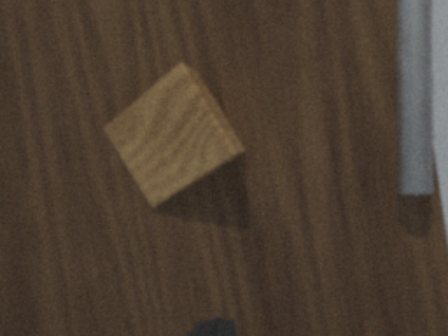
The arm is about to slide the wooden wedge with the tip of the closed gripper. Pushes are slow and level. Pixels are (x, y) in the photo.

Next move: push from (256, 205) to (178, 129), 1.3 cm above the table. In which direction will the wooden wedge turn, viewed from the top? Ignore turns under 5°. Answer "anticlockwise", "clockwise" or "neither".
neither
